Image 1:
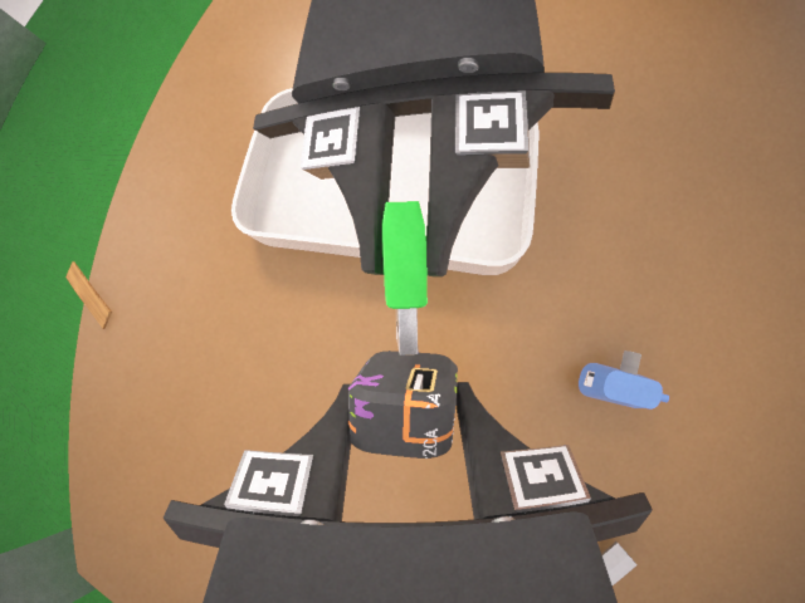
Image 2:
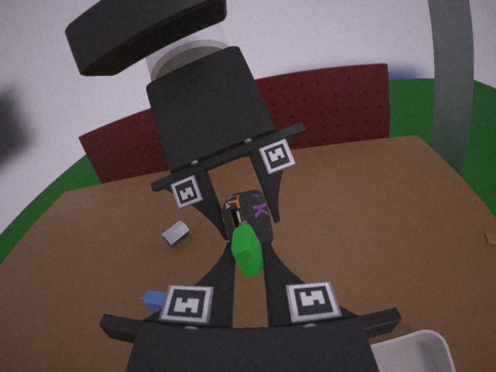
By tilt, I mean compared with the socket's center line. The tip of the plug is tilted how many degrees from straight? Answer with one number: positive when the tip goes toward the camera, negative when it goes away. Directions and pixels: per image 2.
-3°
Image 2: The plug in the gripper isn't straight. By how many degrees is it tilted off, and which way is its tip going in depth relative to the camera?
3°, tip away from the camera
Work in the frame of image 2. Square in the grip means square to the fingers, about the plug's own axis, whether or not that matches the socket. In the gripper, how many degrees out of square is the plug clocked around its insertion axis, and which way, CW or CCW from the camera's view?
25° CCW
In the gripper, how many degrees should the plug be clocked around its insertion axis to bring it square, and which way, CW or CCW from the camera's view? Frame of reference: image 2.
25° CW
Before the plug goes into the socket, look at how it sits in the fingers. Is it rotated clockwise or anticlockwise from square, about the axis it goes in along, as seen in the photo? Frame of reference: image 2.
It's rotated anticlockwise from square.
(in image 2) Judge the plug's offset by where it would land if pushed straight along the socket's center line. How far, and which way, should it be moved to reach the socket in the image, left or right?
6.0 mm left
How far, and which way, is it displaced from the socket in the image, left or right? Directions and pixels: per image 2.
6.0 mm right
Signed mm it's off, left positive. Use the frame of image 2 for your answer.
-6.0 mm
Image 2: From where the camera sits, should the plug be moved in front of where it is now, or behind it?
in front
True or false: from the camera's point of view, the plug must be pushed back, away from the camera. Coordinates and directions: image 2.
False
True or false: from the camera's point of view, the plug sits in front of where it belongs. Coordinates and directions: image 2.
False
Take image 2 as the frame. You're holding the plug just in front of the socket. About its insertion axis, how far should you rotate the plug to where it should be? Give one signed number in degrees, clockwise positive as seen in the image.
+13°
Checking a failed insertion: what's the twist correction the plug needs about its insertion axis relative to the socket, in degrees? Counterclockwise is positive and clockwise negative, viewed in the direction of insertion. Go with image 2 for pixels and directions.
-13°
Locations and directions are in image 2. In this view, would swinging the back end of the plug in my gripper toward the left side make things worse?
No
